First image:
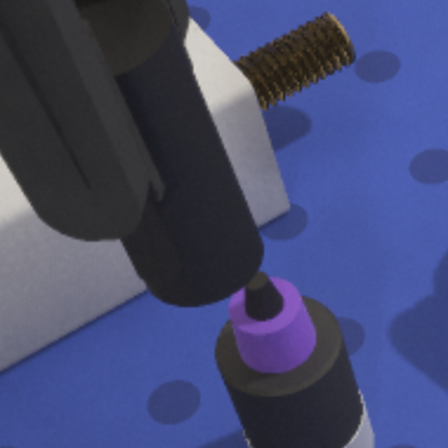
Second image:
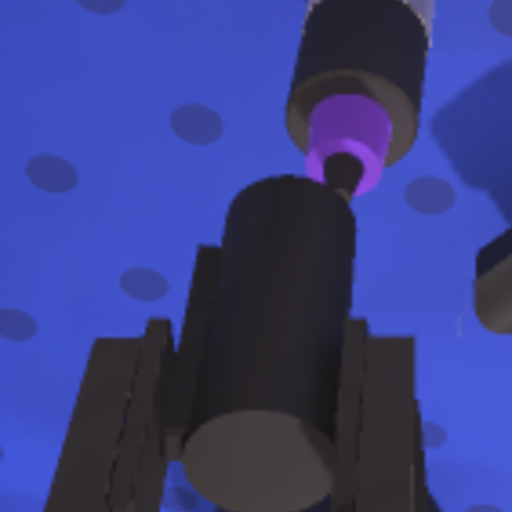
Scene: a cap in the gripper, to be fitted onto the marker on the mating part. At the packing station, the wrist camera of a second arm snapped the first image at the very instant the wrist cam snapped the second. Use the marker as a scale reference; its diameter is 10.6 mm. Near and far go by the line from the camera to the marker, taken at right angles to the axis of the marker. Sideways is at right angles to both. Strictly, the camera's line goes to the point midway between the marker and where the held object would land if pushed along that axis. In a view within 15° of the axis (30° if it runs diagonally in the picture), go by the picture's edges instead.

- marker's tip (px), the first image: (255, 279)
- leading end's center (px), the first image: (204, 262)
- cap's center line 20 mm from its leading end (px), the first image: (151, 147)
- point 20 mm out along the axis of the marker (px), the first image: (219, 178)
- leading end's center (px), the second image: (291, 225)
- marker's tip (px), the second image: (338, 197)
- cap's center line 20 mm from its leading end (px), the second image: (276, 344)
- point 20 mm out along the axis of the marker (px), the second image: (318, 316)
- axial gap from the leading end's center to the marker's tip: 9 mm
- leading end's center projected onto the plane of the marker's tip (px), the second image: (302, 173)
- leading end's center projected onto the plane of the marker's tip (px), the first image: (221, 306)

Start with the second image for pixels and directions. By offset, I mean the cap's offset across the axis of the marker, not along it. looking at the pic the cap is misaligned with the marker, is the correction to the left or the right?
to the right

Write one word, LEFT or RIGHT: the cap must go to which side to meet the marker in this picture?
RIGHT

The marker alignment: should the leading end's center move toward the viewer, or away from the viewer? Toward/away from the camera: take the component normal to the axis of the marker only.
away

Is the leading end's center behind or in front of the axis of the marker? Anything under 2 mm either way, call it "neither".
in front

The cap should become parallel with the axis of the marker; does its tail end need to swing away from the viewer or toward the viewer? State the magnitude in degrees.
5 degrees away

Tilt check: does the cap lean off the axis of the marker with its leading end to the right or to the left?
left

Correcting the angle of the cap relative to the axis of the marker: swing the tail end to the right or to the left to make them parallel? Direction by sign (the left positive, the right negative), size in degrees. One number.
3

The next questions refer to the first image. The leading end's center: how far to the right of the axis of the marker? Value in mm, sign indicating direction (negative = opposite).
-5

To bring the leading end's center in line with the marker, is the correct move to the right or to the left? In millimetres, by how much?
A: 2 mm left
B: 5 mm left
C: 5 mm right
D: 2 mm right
C
